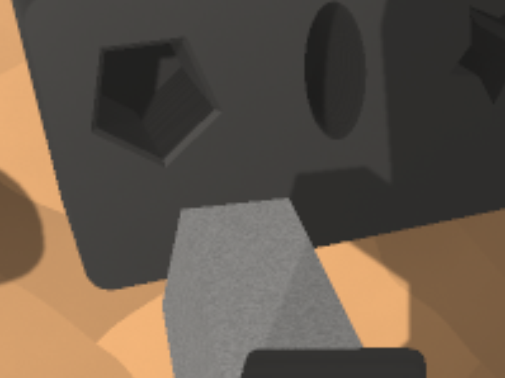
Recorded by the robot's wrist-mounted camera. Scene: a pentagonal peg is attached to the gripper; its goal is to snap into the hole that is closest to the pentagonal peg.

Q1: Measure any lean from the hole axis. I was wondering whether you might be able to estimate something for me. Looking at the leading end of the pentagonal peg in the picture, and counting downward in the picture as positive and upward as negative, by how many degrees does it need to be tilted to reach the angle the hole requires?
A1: -2.5°
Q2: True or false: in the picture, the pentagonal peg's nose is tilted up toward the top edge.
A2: False
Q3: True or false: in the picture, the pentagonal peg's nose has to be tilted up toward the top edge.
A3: True
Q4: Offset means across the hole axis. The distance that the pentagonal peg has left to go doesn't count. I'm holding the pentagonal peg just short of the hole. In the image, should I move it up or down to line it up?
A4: up
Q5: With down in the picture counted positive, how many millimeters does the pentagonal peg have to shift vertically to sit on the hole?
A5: -1 mm
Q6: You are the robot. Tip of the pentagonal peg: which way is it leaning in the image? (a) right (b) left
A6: a
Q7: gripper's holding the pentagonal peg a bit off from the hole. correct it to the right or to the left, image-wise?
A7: to the right
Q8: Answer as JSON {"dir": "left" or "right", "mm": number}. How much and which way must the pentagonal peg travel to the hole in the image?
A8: {"dir": "right", "mm": 2}
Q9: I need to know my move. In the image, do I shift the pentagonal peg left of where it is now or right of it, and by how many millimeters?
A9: Right of it, 2 mm
